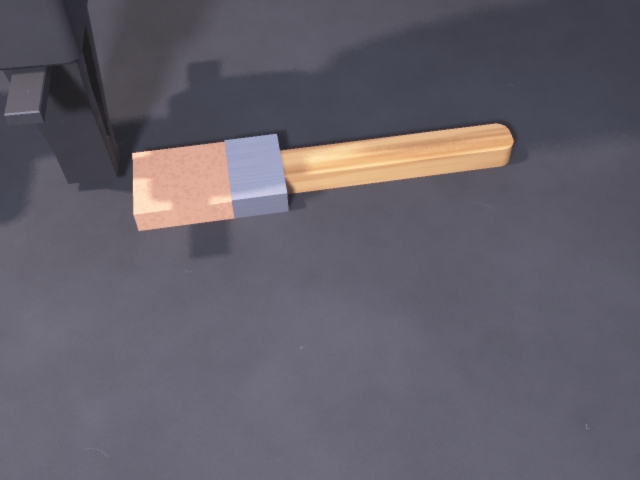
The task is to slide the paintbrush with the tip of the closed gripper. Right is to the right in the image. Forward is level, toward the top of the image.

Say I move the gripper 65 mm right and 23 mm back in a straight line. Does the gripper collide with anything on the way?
Yes.
